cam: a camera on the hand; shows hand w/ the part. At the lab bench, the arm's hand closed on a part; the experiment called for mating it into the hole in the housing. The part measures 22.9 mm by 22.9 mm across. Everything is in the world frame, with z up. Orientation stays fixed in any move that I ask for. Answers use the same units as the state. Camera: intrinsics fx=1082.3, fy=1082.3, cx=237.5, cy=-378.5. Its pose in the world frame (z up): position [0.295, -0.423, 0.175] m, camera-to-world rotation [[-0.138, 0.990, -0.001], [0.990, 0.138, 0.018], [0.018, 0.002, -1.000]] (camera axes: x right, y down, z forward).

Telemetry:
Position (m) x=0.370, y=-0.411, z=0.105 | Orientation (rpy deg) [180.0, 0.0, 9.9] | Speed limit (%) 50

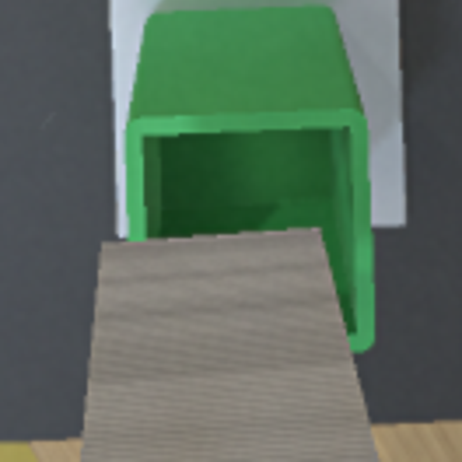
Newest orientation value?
[180.0, 0.0, 9.9]
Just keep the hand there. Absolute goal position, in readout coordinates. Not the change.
x=0.370, y=-0.411, z=0.105
